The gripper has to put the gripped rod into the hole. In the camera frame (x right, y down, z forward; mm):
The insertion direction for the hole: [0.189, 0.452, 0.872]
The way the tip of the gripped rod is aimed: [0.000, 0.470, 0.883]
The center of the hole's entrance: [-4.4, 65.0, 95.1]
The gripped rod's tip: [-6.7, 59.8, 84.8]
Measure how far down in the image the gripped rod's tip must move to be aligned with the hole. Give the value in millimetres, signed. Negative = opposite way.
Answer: -0.1

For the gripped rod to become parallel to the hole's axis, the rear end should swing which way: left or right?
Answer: left

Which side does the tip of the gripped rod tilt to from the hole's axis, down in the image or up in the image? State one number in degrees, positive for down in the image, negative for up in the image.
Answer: 1
